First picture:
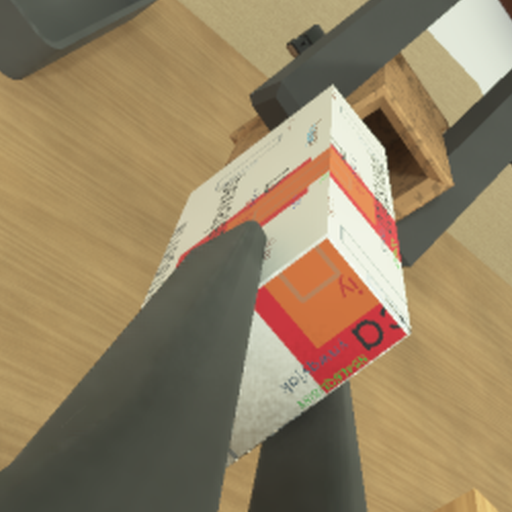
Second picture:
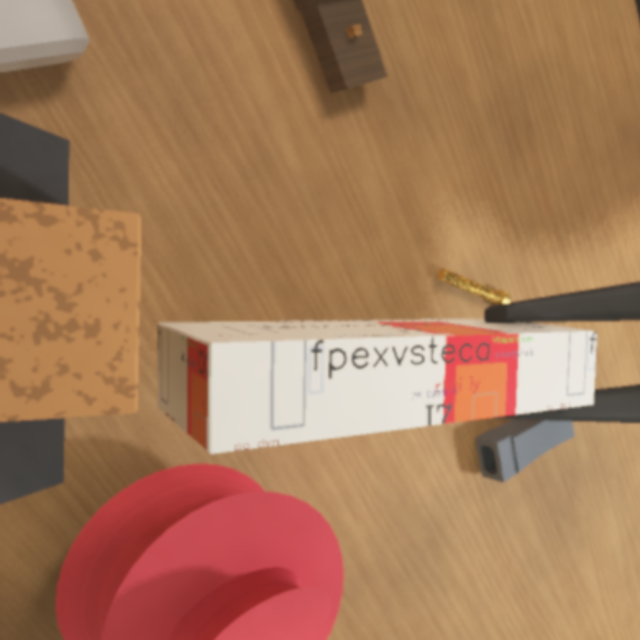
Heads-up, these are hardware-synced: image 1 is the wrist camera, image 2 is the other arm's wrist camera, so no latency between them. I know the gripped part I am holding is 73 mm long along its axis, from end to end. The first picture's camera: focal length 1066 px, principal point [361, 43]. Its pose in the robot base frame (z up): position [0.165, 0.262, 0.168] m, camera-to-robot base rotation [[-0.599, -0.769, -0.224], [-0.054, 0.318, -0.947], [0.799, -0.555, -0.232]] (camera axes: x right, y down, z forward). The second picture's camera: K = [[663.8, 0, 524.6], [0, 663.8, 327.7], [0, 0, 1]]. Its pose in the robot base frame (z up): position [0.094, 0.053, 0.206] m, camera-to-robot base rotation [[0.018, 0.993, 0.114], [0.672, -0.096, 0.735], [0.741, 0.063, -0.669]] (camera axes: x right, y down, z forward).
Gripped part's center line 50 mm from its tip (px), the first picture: [268, 284]
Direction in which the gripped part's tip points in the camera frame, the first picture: [-0.02, -0.18, 0.98]
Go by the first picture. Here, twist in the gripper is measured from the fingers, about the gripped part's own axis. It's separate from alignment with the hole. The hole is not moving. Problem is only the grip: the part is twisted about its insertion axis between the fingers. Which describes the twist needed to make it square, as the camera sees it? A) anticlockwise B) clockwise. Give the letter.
B
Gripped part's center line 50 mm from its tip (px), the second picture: [456, 363]
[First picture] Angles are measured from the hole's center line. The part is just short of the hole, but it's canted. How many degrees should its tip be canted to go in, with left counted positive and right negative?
-2°
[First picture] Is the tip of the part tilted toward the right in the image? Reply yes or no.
no
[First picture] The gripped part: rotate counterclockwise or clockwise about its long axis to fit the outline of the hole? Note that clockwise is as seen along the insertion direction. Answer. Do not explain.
Clockwise
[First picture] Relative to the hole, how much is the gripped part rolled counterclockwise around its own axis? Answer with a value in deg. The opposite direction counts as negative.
+4
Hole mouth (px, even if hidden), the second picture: [108, 312]
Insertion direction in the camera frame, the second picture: [-0.75, -0.01, -0.66]
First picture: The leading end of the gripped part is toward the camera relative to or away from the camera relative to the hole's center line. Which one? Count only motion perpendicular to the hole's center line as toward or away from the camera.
Toward
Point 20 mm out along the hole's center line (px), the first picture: [324, 230]
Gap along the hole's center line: 9.7 mm
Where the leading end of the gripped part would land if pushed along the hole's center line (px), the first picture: [292, 155]
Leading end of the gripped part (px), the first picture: [287, 170]
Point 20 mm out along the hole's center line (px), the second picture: [255, 316]
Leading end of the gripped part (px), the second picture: [179, 380]
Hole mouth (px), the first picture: [329, 193]
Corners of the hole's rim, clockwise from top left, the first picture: [231, 206], [380, 109], [429, 181], [281, 275]
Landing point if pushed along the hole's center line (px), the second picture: [105, 383]
